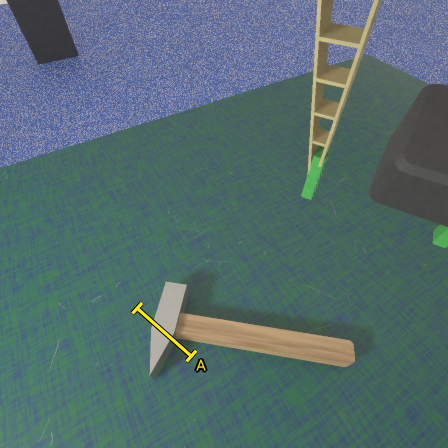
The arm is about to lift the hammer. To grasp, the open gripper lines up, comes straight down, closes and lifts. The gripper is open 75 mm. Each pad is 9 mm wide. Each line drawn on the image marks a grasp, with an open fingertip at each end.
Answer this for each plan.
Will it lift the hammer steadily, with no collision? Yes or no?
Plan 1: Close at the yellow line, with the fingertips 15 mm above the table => Yes
